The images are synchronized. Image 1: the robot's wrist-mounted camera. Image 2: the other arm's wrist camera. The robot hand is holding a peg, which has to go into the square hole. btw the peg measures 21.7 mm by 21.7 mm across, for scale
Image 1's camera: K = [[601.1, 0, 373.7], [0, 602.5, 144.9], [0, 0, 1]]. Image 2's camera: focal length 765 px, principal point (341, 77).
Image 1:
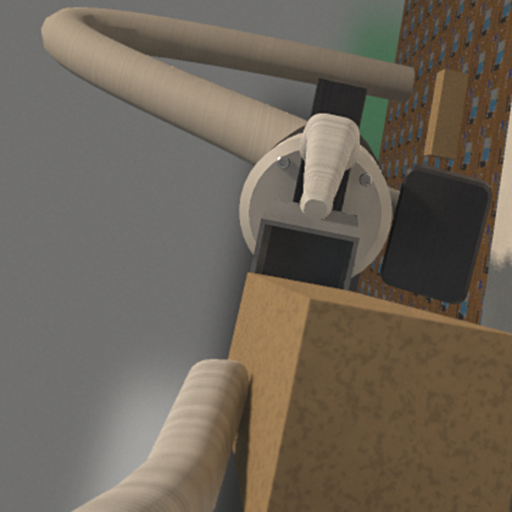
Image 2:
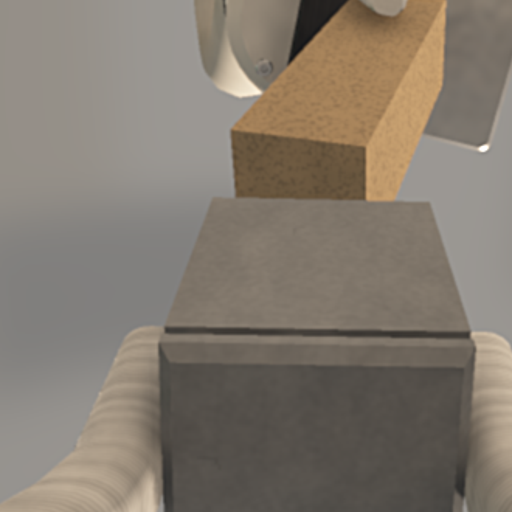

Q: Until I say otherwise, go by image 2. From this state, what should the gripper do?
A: Swing the peg's tail end 16° left and 11° to the far side, pivoting on its leading end. Shift the peg 3.5 mm right. Then slide it straight in.

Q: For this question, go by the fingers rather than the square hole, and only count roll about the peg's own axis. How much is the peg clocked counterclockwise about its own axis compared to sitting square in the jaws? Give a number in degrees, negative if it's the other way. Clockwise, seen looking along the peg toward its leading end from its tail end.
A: -9
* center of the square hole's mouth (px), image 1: (300, 276)
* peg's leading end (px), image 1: (288, 335)
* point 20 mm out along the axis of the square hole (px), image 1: (293, 303)
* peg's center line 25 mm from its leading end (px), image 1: (309, 355)
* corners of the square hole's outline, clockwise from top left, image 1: (264, 223), (354, 241), (335, 327), (247, 311)
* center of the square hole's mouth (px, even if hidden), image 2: (319, 297)
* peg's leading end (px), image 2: (299, 199)
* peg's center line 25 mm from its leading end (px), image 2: (343, 128)
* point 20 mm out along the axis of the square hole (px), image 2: (320, 225)
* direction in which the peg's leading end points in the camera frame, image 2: [-0.28, 0.38, -0.88]
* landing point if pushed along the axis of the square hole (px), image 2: (289, 294)
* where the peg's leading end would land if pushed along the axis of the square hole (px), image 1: (298, 290)
